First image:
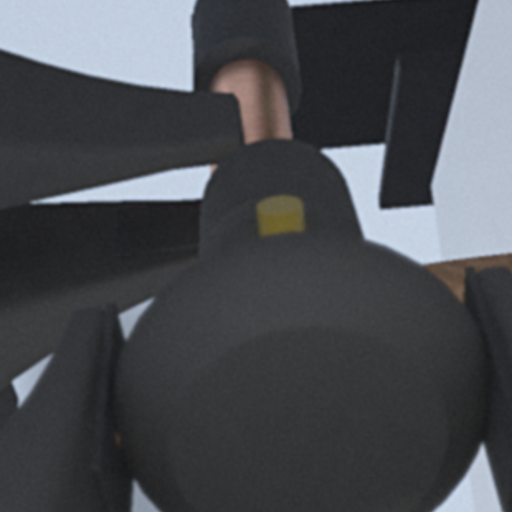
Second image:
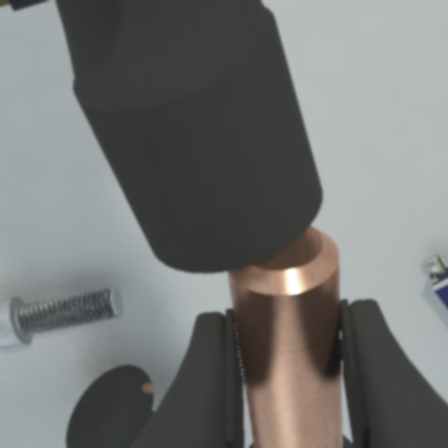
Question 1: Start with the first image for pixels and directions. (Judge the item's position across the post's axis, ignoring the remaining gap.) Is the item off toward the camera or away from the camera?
toward the camera
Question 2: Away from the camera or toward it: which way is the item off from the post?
toward
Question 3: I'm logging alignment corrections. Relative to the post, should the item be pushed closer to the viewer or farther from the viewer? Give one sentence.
It should be pushed farther from the viewer.
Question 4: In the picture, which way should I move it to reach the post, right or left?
left
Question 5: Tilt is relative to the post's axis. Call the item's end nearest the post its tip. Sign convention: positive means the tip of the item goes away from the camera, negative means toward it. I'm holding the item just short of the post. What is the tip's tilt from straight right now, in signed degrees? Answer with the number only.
12
